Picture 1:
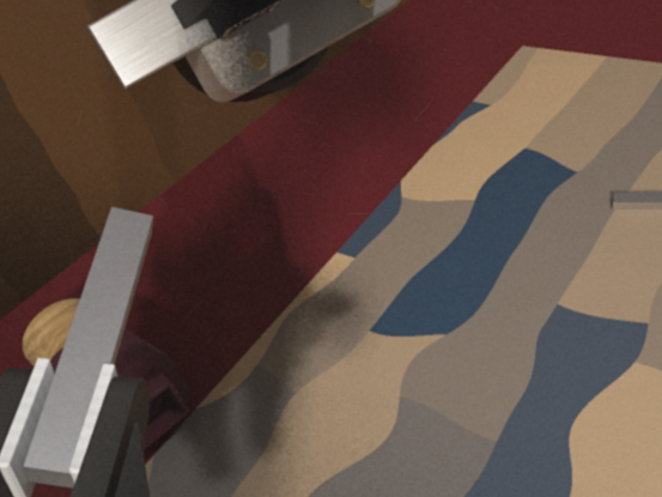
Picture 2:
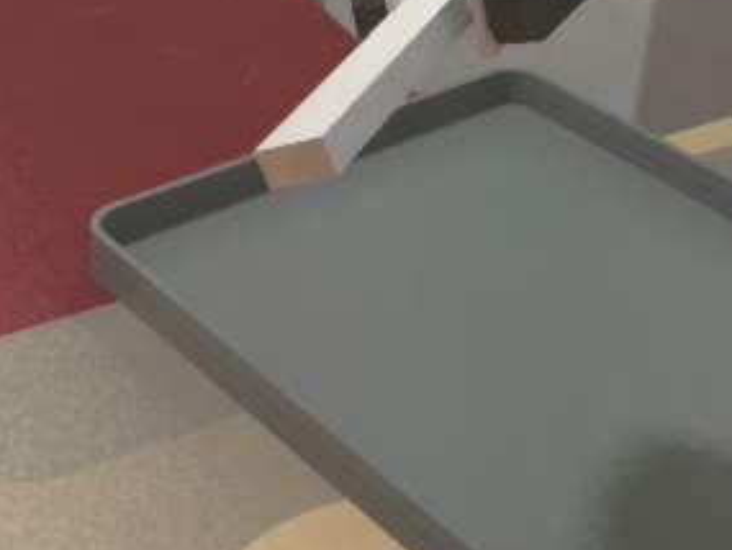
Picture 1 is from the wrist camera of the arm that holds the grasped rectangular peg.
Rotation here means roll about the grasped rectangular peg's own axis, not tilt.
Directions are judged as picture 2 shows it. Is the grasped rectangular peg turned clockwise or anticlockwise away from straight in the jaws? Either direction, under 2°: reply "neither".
anticlockwise
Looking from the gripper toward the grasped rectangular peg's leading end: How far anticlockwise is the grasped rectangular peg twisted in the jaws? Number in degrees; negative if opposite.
-10
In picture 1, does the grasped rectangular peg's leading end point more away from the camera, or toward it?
away
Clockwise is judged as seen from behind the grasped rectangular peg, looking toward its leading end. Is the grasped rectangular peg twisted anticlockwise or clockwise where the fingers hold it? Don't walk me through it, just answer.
clockwise
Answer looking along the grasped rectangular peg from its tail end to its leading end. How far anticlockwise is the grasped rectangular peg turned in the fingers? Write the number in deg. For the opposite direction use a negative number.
-10
